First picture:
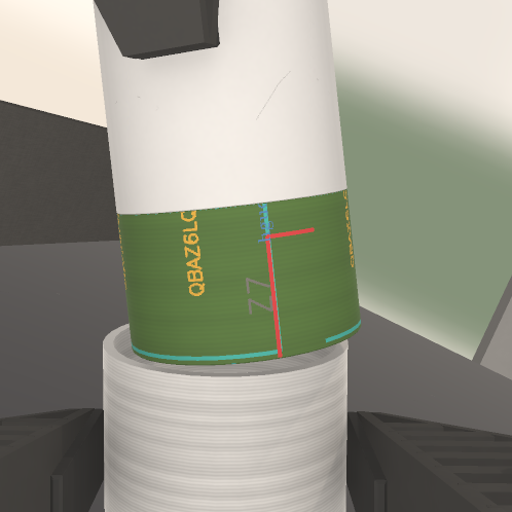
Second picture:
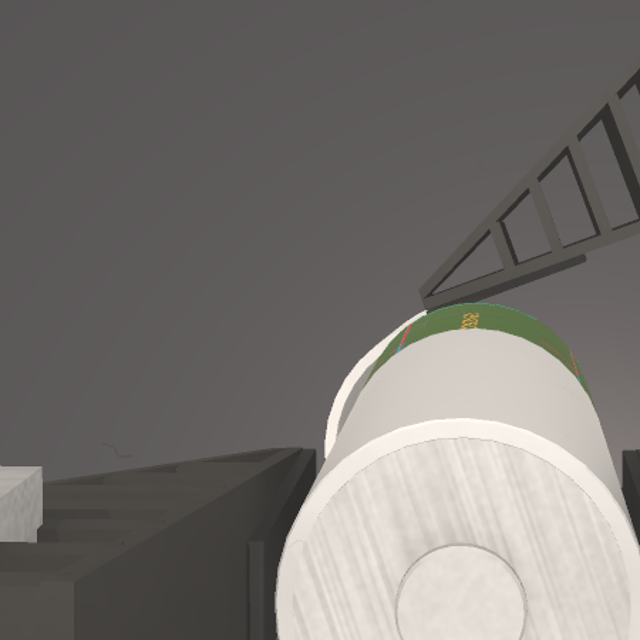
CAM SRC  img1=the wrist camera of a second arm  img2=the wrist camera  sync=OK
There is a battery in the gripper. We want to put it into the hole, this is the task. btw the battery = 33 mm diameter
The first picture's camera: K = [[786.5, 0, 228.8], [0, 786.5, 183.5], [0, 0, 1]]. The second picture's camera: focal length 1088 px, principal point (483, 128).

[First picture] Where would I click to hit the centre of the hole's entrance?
(225, 338)

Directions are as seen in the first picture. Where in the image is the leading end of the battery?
(246, 335)

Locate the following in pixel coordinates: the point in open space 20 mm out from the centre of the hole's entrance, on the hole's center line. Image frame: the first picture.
(225, 207)

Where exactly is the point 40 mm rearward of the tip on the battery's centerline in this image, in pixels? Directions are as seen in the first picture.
(216, 59)

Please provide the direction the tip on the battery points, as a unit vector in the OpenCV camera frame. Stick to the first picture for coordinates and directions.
[0.11, 0.99, 0.03]

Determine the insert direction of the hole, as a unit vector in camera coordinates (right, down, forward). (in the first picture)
[0.00, 1.00, 0.07]

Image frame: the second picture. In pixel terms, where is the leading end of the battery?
(477, 416)

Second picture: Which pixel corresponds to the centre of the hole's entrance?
(451, 448)

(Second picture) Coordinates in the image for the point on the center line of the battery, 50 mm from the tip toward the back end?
(465, 556)

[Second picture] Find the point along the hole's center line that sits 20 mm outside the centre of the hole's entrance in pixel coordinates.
(443, 477)

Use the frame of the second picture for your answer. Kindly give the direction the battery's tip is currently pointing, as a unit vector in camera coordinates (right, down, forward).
[0.02, -0.01, 1.00]

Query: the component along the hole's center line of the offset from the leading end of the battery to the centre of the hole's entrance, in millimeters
1.9 mm

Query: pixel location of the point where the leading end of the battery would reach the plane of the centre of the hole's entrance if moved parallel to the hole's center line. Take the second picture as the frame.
(477, 414)

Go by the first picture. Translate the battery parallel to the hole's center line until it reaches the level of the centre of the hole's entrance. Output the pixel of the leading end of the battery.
(246, 348)

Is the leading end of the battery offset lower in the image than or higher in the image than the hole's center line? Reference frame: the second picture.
Higher

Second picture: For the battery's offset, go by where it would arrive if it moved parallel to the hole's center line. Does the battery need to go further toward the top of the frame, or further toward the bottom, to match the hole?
Further toward the bottom

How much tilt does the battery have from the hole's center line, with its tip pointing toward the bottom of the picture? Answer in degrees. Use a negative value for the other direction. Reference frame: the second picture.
-6.7

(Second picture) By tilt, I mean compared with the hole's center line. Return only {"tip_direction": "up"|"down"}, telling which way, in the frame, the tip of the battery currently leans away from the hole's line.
{"tip_direction": "up"}
